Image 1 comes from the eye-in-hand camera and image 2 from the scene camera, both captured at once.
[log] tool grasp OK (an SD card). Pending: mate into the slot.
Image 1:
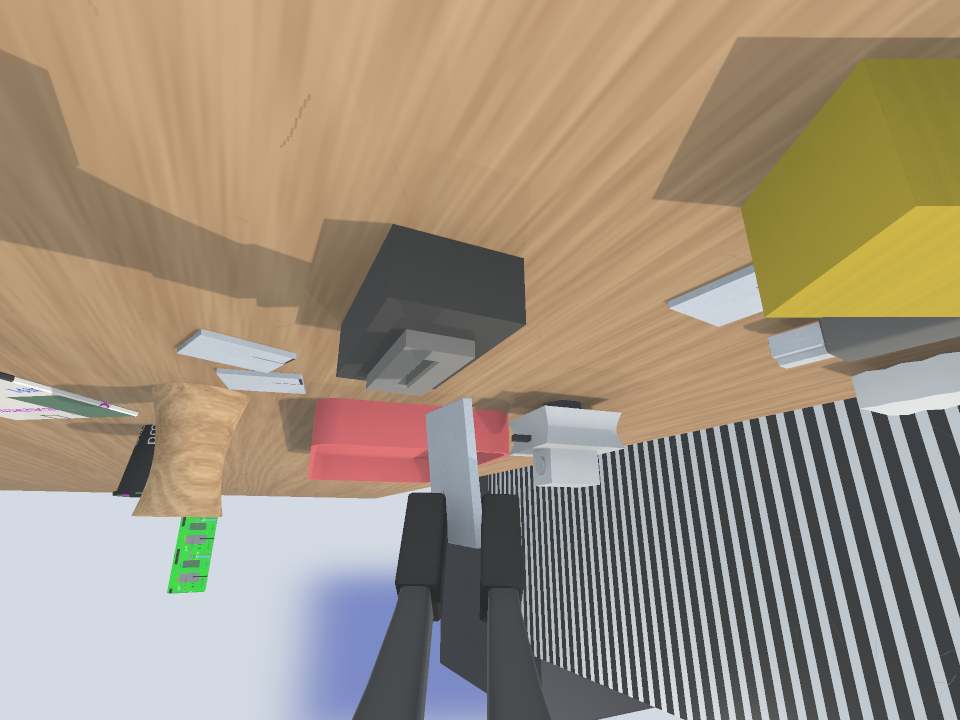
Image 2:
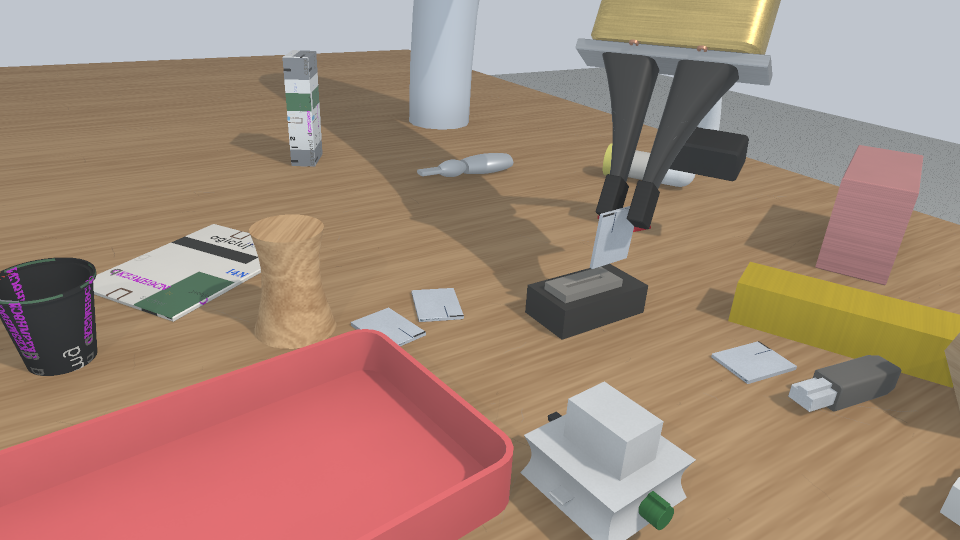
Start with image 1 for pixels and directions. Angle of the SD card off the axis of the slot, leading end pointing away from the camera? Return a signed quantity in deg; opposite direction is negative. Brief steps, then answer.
If it were straight, the SD card would be seen about 76° from end-on
It's seen about 82° from end-on
Its tail end leans 82 - 76 = 6° further from the camera, so its leading end points nearer to the camera
=> -6

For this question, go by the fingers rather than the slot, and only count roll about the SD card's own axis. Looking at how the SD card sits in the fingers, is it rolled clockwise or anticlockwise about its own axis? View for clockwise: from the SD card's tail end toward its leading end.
Clockwise

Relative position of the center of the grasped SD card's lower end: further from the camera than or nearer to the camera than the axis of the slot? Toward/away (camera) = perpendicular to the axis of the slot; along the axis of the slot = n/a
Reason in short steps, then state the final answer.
Image 1: leading end at (446, 406), slot at (414, 375)
Image 2: leading end at (608, 262), slot at (584, 280)
Let g be the gap along the axis, d the offset away from image 1's camera, and s the offset to the right in image 1
s ≈ 8.3 mm
In image 1 it looks 7.3 mm out along the axis: 0.95 g + 0.3 d - 0.01 s = 7.3
In image 2 it looks 10.9 mm out along the axis: 0.89 g - 0.4 d - 0.2 s = 10.9
Solving: g = 10.4 mm, d = -8.3 mm
=> Nearer

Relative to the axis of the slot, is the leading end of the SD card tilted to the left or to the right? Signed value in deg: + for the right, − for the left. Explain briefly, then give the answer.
Leading end at (446, 406)
30 mm back along its center line: (456, 534)
If it were straight, that would be at (443, 536)
The difference has a component of 13.6 px to the right
At about 4.37 px/mm, that's 13.6 / 4.37 = 3.1 mm
Its tail end leans asin(3.1 / 30) = 6° that way, so its leading end points to the left
=> -6

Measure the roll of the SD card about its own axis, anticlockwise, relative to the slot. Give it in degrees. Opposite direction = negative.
-1
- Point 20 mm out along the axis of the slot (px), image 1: (411, 450)
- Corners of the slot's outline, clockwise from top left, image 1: (396, 386), (425, 360), (436, 362), (406, 387)
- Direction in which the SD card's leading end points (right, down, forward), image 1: [-0.10, -0.97, 0.23]
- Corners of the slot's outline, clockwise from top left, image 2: (564, 284), (600, 274), (603, 276), (568, 286)
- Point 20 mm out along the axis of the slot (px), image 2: (588, 246)
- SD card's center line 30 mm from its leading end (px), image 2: (619, 213)
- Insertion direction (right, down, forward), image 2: [-0.04, 0.90, 0.44]
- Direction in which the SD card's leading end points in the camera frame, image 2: [-0.07, 0.83, 0.56]
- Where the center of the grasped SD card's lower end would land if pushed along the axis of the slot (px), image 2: (605, 280)
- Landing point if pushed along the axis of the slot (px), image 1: (447, 366)
